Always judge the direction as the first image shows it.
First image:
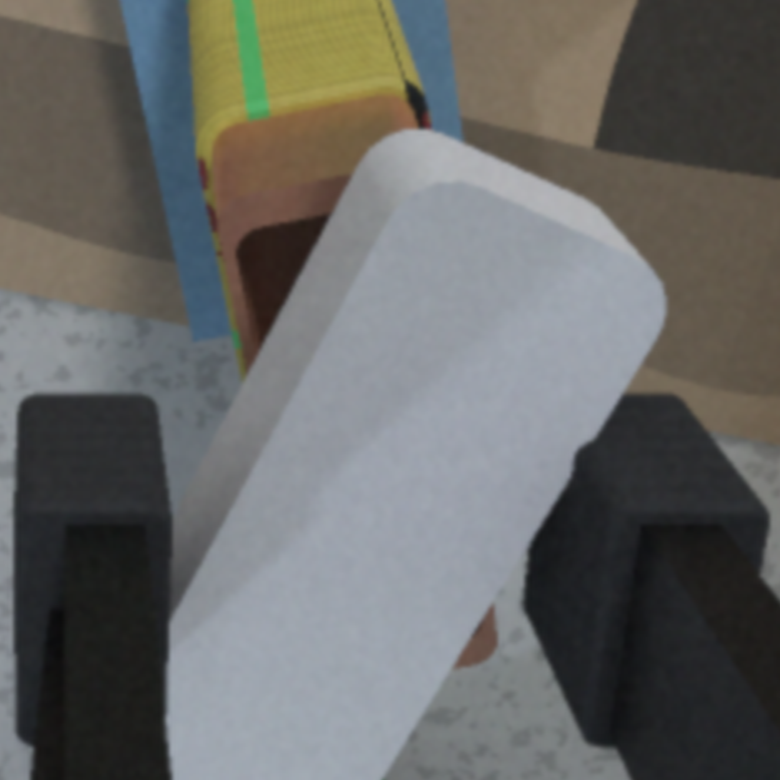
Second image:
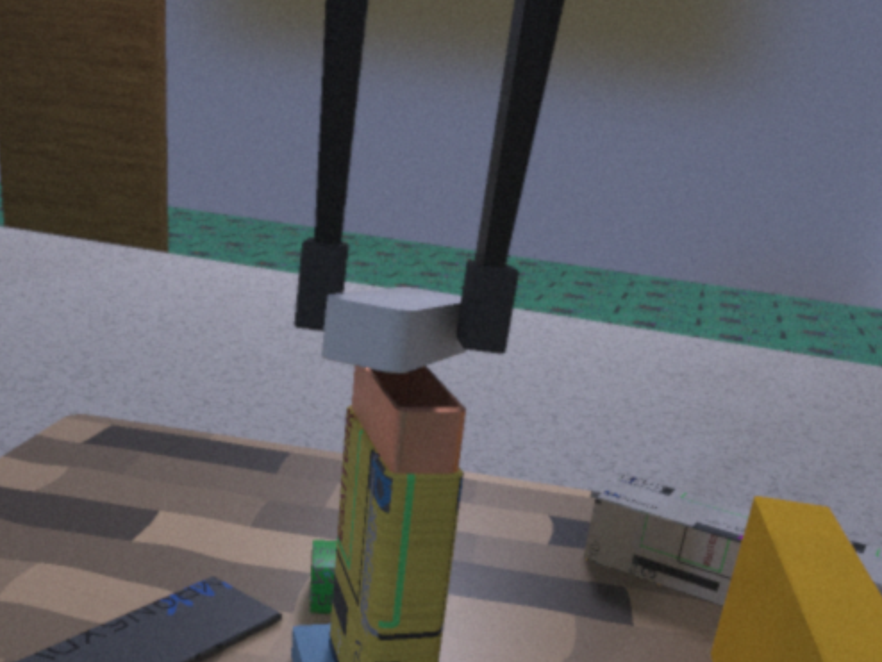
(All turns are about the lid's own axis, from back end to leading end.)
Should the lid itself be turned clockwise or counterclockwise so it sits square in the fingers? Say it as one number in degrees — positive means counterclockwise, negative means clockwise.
24

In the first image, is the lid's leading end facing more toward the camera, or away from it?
away
